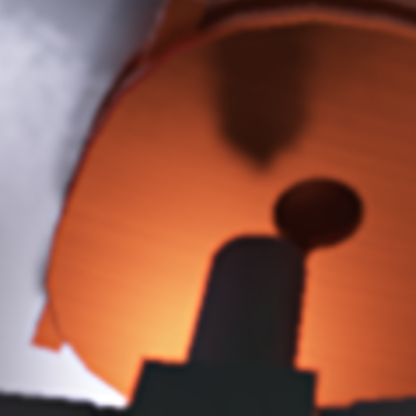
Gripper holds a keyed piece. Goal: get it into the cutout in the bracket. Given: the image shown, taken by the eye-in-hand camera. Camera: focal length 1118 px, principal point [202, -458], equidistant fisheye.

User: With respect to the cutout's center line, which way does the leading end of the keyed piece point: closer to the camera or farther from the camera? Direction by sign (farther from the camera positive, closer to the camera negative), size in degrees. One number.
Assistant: 2
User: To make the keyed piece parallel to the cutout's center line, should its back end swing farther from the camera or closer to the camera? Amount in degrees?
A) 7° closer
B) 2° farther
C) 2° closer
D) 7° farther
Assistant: B
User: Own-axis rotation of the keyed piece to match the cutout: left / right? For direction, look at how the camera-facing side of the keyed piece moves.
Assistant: Right
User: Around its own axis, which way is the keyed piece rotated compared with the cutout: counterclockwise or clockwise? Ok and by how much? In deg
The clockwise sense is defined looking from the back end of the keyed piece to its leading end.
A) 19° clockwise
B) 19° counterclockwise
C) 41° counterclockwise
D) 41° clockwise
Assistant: B
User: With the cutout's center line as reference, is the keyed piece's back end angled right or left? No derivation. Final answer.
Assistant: Left
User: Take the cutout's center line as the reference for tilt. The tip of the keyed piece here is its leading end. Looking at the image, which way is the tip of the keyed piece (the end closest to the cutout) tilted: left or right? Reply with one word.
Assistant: right
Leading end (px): [258, 269]
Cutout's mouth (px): [317, 214]
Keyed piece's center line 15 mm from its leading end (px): [235, 390]
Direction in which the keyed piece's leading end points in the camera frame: [0.14, 0.04, 0.99]
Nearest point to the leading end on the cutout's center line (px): [324, 275]
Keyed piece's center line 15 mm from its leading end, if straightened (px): [260, 395]
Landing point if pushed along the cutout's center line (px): [257, 208]
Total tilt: 6°
